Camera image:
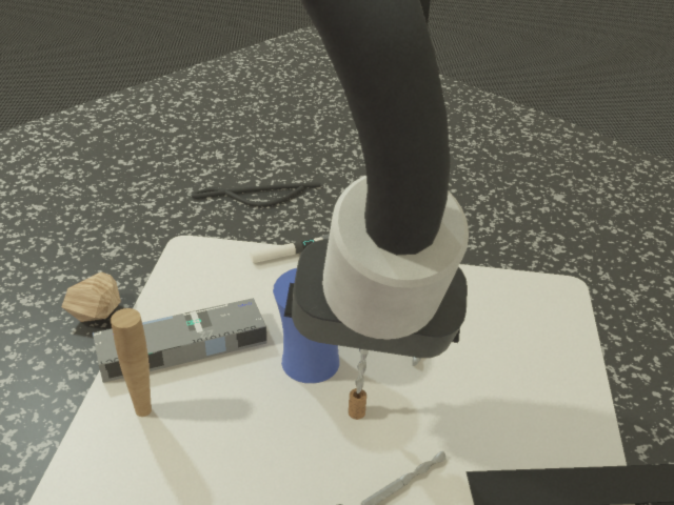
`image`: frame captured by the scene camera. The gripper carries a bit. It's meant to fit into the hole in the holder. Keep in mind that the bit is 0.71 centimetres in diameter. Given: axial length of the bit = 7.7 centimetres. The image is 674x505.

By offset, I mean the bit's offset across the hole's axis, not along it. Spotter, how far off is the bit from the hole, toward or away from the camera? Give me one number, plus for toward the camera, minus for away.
-2 mm

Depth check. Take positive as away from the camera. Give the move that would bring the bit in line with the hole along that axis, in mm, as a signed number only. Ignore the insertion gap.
-2

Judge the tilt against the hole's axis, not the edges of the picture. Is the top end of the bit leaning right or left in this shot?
Right.

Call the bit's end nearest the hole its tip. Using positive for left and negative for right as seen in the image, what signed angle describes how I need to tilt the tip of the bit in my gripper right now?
-3°

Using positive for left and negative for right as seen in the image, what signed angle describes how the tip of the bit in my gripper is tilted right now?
3°
